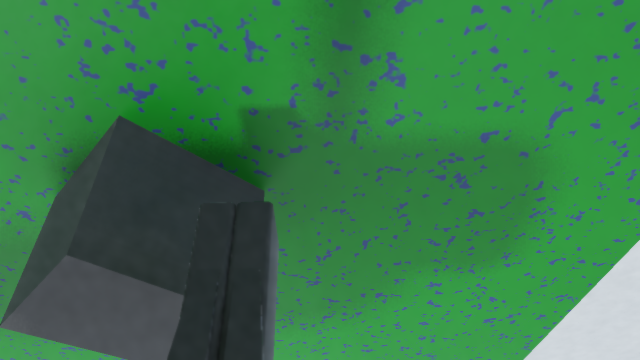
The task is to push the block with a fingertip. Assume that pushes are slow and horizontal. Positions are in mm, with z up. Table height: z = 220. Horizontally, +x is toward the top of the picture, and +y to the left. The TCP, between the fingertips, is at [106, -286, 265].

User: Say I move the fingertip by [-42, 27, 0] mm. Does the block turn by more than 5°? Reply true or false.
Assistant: true

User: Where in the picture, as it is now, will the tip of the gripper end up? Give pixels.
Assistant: [168, 308]

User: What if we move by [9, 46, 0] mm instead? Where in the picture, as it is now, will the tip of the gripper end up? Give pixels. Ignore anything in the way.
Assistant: [22, 203]
